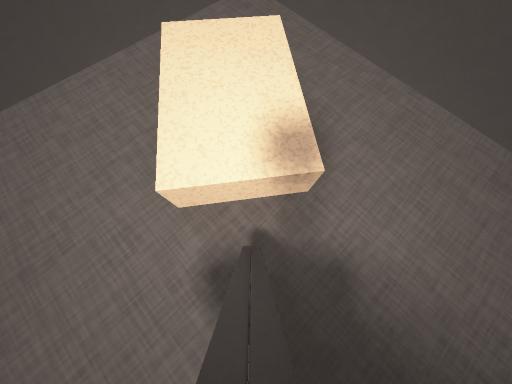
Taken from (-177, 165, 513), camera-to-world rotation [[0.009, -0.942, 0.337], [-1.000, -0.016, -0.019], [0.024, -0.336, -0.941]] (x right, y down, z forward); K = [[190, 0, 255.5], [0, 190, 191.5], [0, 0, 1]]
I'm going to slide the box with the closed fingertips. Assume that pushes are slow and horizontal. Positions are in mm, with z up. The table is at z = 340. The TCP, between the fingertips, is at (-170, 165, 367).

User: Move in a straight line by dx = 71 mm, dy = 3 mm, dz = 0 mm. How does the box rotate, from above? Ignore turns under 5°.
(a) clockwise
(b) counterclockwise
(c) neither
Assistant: c

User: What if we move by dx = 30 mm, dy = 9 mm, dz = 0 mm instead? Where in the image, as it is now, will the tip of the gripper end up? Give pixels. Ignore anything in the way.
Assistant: (240, 210)

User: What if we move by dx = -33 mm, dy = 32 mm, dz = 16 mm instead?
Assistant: (196, 305)

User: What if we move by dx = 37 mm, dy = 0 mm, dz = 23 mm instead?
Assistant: (252, 191)

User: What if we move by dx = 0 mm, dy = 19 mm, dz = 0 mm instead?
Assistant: (225, 249)

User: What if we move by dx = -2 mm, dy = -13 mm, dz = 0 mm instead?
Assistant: (269, 252)

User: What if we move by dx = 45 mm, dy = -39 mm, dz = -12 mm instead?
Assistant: (296, 198)

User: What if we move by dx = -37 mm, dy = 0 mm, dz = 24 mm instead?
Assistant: (250, 318)
